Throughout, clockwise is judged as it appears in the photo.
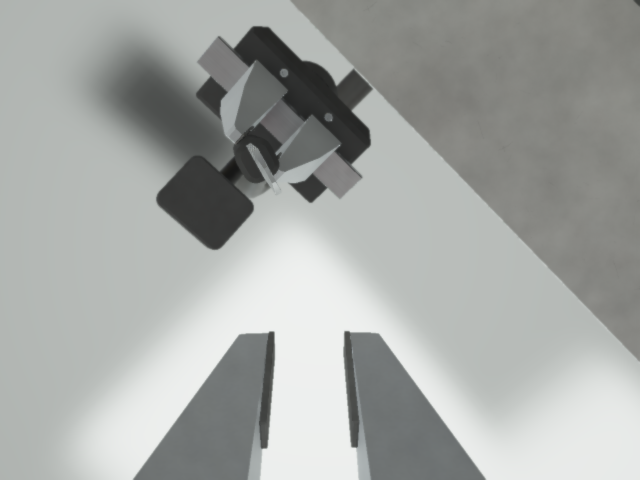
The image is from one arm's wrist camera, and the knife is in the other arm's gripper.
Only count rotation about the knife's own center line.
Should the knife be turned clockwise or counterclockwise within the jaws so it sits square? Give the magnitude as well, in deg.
Counterclockwise, 18°
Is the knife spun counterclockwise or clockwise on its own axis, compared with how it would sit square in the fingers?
Clockwise
